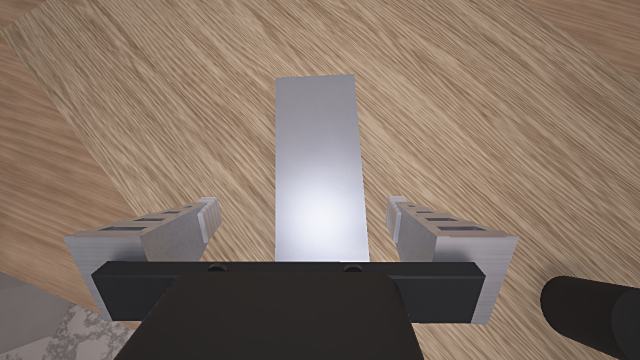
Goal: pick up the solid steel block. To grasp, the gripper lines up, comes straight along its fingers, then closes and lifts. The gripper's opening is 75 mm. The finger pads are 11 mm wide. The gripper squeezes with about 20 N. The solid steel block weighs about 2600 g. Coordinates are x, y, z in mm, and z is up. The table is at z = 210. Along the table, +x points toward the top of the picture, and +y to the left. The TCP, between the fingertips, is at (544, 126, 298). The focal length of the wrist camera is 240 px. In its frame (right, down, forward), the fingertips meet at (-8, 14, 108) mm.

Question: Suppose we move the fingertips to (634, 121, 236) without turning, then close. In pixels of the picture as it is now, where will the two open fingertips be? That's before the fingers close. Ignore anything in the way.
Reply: (270, 103) and (365, 102)

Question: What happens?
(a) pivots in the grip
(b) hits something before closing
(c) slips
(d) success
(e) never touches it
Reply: a

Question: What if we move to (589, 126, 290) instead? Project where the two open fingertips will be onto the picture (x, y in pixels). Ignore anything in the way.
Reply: (234, 126) and (376, 125)

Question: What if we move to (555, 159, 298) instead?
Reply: (153, 186) and (313, 185)
